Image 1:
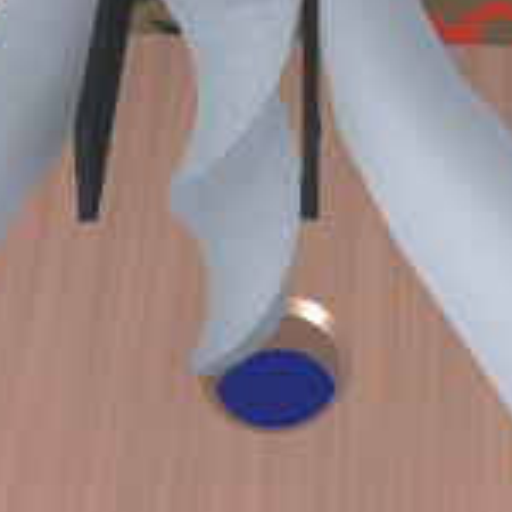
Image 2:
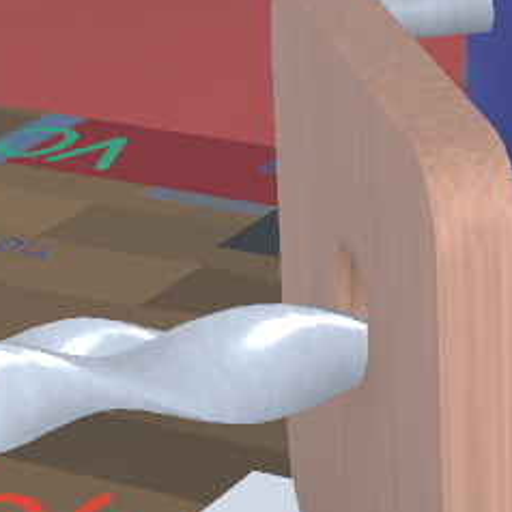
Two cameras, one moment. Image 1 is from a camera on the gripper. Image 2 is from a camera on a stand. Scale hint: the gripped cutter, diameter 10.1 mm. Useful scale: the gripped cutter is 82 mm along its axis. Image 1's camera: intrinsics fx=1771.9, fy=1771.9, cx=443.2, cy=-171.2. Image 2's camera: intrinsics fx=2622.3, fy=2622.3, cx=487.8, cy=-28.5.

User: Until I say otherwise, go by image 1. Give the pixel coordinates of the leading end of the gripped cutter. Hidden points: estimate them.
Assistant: (239, 331)
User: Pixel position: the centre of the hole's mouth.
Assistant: (275, 362)
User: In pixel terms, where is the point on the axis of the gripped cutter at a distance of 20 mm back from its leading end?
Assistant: (233, 188)
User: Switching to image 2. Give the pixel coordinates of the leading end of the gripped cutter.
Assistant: (359, 350)
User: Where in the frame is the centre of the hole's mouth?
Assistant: (351, 308)
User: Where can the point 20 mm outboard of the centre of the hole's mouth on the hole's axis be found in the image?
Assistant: (124, 337)
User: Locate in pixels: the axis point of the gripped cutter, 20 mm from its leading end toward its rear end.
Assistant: (129, 380)
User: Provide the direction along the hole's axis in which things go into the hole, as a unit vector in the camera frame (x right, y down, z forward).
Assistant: [0.96, -0.09, 0.26]
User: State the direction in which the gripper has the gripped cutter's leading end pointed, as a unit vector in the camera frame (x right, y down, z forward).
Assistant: [0.96, -0.09, 0.26]
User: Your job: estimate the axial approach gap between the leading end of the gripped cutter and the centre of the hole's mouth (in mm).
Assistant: 0.2
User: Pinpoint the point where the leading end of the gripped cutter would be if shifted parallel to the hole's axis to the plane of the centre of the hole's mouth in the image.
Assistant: (360, 350)
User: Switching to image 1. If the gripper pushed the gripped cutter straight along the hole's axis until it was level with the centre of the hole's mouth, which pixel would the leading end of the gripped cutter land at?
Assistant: (239, 332)
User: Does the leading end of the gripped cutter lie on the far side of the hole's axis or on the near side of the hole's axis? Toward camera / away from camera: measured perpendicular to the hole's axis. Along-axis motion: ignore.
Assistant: Far side
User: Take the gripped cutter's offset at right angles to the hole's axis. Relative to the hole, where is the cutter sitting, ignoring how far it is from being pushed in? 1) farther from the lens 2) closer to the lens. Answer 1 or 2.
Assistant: 1
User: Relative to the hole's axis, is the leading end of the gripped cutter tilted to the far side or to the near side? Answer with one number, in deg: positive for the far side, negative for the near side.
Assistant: 0
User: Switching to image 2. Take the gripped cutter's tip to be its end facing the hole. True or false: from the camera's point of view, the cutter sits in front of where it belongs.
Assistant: True
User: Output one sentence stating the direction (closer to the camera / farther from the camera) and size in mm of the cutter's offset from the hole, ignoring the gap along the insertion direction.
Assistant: The cutter is 1.8 mm closer to the camera.
